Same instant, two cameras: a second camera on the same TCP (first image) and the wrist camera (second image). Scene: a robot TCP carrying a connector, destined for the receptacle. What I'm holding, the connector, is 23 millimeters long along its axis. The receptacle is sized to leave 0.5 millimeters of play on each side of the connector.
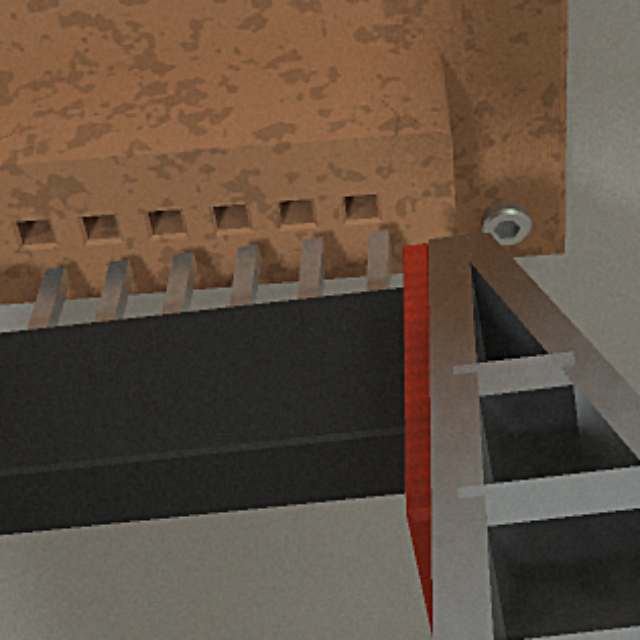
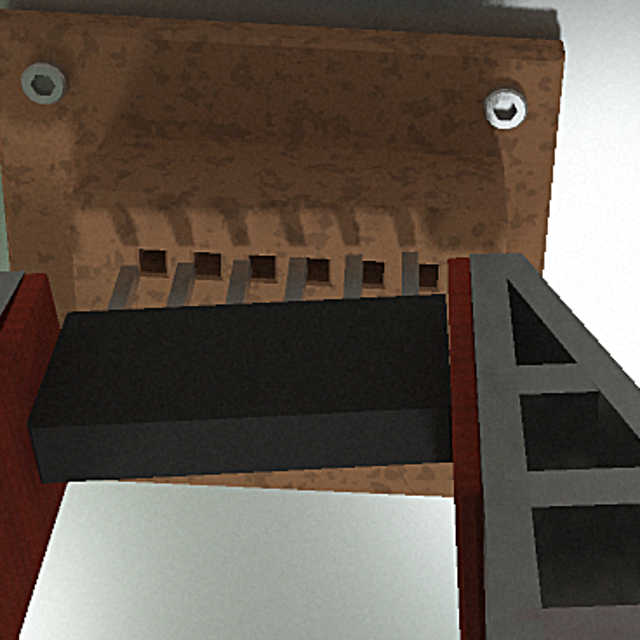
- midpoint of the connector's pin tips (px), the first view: (217, 256)
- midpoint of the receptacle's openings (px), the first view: (198, 222)
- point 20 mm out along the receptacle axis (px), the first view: (180, 427)
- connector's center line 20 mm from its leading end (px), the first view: (184, 454)
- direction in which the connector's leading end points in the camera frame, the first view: [-0.01, -0.54, 0.84]
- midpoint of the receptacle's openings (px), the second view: (288, 270)
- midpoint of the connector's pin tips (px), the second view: (270, 265)
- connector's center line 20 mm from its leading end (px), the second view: (248, 419)
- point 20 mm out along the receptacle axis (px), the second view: (257, 404)
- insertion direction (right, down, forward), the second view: [0.00, -0.39, 0.92]
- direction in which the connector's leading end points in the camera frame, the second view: [-0.04, -0.46, 0.89]
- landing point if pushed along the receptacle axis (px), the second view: (274, 253)
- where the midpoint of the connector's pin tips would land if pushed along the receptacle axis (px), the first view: (219, 237)
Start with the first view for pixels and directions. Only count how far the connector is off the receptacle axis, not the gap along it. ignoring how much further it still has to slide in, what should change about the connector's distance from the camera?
make it closer
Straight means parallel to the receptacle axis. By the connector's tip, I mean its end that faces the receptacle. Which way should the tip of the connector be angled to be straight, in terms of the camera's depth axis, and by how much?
Toward the camera, 3.9°
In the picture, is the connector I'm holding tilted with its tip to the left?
No
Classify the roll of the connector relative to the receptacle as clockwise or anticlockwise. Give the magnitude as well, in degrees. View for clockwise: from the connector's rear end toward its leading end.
anticlockwise, 5.1°
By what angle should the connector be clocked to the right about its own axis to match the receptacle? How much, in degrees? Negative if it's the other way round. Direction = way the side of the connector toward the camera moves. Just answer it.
5.1
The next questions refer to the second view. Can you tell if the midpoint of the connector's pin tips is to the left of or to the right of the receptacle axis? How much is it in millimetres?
left, 1.7 mm
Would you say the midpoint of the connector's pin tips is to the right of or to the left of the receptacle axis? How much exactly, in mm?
left, 1.7 mm
